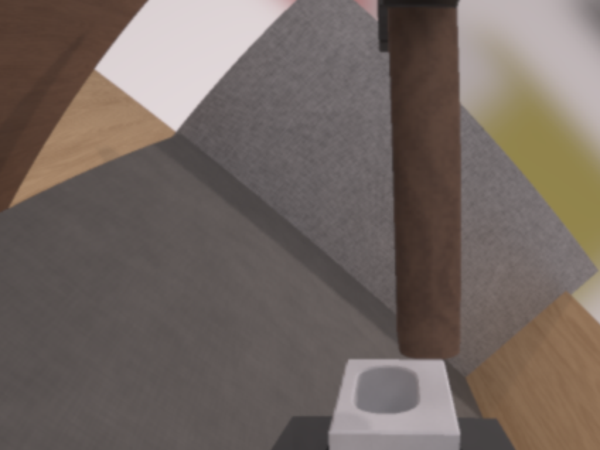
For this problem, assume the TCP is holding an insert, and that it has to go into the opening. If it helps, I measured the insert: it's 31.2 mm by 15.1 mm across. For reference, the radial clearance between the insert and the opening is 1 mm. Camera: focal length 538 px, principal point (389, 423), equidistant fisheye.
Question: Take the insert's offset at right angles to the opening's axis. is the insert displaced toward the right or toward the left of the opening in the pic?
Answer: toward the right
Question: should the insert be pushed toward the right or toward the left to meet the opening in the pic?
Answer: toward the left
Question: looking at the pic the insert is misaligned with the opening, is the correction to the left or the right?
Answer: to the left
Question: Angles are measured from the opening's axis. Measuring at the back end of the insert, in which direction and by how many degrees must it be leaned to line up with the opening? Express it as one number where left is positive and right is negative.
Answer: -2.0°
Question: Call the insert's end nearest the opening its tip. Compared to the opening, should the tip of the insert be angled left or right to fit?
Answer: Left.
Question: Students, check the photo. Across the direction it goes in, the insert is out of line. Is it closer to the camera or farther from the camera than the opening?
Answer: Closer
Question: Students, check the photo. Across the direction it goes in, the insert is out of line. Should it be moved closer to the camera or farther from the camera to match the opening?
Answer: Farther
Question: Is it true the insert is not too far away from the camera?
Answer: Yes
